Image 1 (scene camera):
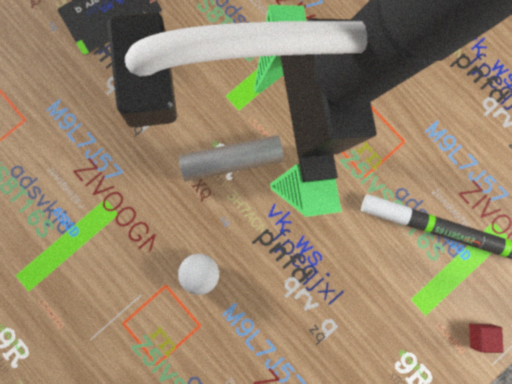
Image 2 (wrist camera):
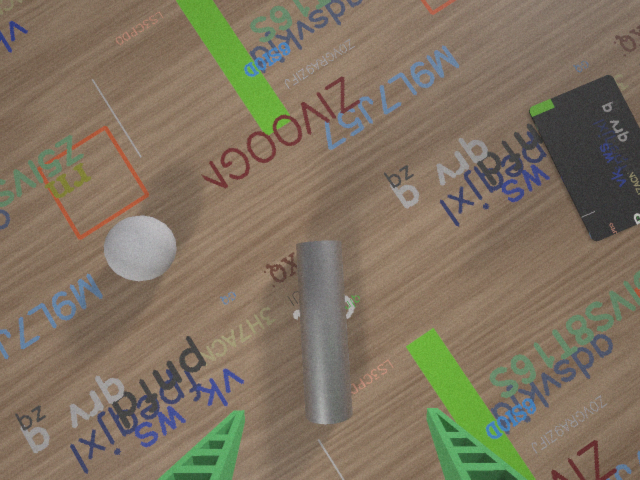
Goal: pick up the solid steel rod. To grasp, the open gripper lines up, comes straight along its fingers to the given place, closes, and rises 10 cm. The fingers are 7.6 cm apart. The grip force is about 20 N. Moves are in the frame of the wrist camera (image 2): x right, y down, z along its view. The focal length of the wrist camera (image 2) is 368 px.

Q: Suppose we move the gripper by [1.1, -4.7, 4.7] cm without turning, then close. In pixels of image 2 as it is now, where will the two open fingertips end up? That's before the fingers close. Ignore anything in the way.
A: [281, 289] and [421, 287]

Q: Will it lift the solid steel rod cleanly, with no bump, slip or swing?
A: Yes
